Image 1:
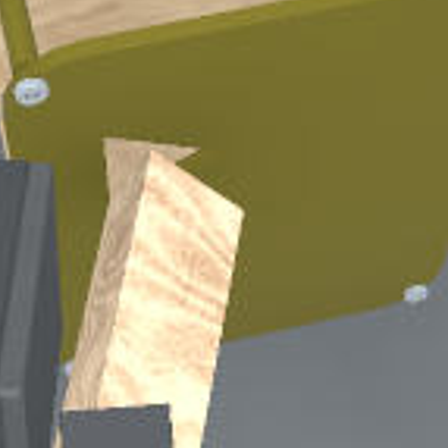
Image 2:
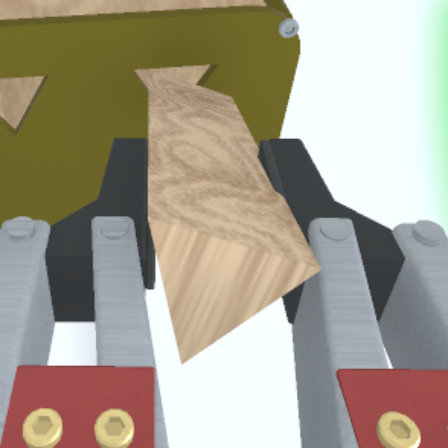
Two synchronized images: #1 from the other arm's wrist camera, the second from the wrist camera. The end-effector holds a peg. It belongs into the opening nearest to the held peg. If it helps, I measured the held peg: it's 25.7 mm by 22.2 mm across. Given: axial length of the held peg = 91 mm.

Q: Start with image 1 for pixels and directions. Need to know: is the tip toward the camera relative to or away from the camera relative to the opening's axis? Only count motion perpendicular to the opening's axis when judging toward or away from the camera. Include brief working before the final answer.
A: Image 1: tip at [168, 187], opening at [148, 168]
Image 2: tip at [181, 106], opening at [173, 87]
Let g be the gap along the axis, d the offset away from image 1's camera, and s the offset to the right in image 1
s ≈ 2.7 mm
In image 1 it looks 4.2 mm out along the axis: 0.85 g + 0.53 d = 4.2
In image 2 it looks 1.1 mm across the axis (right is positive): -0.99 d - 0.11 s = 1.1
Solving: g = 5.8 mm, d = -1.4 mm
Answer: toward
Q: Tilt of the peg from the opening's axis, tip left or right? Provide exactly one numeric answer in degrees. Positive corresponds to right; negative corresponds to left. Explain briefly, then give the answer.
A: Tip at [168, 187]
30 mm back along its center line: [136, 342]
If it were straight, that would be at [207, 332]
The difference has a component of 72.3 px left
At about 5.82 px/mm, that's 72.3 / 5.82 = 12.4 mm
Its rear end leans asin(12.4 / 30) = 24° that way, so its tip points right
Answer: 24
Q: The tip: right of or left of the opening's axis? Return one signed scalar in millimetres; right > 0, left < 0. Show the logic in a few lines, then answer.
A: Tip at [168, 187], opening at [148, 168]
Gap along the axis ≈ 5.8 mm
Pushed straight in, it lands at [161, 161]
Its miss has a component of 14.6 px right
Scale that way ≈ 5.46 px/mm
Offset = 14.6 / 5.46 = 2.7 mm
Answer: 2.7
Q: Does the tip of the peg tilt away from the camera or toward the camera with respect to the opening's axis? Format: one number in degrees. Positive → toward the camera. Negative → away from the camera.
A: 4
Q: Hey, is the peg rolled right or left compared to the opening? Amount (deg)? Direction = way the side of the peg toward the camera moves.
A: right, 19 degrees
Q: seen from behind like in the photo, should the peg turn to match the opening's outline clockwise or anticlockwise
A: anticlockwise
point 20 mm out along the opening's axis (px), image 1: [172, 261]
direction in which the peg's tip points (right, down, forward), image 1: [0.18, -0.90, 0.40]
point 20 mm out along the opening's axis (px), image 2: [184, 132]
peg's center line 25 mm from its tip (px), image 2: [187, 133]
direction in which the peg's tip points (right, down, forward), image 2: [0.01, -0.37, 0.93]
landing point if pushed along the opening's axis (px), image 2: [178, 93]
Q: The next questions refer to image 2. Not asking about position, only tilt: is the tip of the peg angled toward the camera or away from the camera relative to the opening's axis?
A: away
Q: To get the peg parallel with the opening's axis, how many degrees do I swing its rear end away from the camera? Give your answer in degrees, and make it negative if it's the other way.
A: 25
